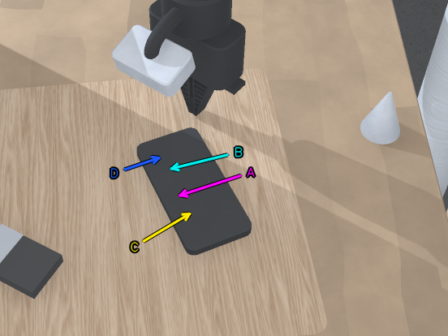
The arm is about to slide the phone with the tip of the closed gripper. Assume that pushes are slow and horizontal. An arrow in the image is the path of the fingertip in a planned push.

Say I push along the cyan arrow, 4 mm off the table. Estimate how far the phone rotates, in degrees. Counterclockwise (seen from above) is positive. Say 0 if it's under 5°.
34
